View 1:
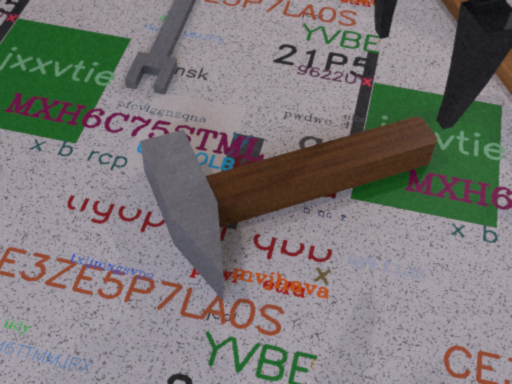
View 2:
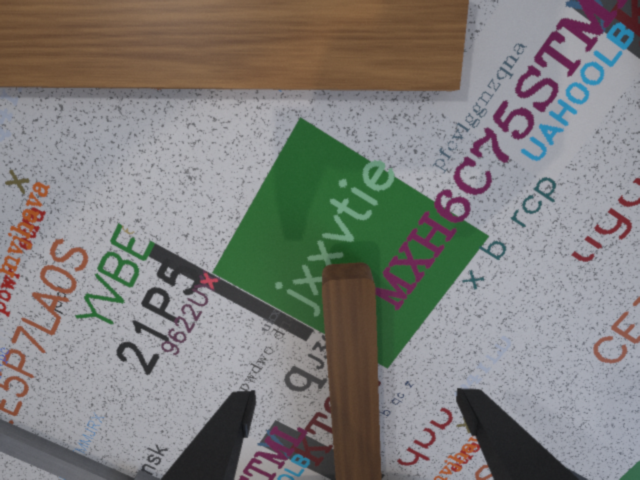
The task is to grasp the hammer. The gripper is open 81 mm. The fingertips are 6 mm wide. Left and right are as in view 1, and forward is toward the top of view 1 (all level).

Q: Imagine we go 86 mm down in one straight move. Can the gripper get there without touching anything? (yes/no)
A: no
